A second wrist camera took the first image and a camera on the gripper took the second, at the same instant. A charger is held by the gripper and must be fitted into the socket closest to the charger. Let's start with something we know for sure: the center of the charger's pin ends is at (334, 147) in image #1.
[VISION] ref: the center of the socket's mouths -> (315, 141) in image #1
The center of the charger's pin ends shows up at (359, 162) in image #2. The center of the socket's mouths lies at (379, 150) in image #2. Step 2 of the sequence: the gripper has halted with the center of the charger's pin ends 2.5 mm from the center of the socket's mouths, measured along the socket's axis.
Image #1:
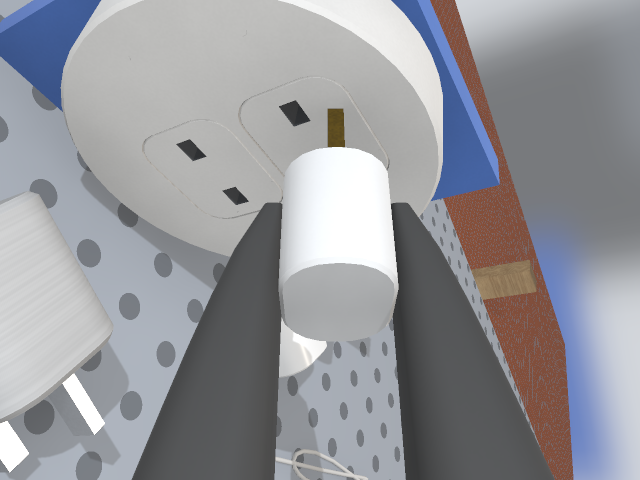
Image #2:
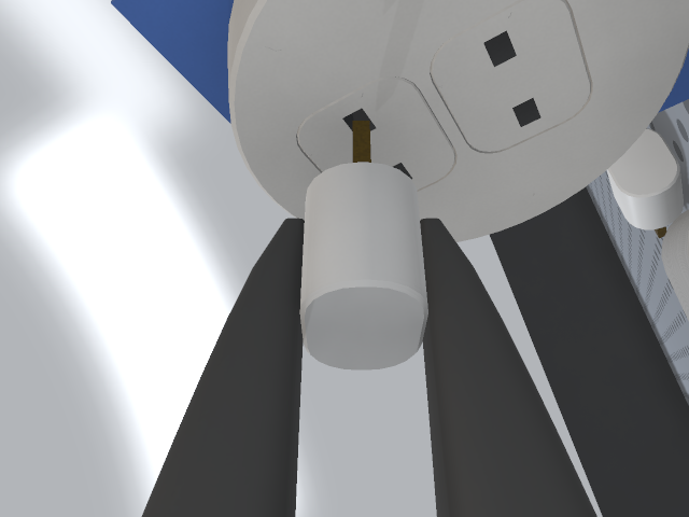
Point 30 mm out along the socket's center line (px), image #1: (299, 228)
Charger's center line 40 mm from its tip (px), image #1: (337, 271)
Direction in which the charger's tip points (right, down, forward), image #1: [0.00, -0.81, 0.59]
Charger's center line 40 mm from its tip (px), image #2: (362, 295)
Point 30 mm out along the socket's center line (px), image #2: (401, 242)
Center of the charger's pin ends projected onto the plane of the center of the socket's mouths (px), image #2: (358, 155)
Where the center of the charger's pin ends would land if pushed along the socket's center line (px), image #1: (335, 141)
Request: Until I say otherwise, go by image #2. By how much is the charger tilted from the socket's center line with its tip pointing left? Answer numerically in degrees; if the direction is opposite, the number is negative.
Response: -7
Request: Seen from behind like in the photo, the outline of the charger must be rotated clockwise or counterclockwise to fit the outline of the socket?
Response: counterclockwise
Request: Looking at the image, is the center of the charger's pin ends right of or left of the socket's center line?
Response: Left
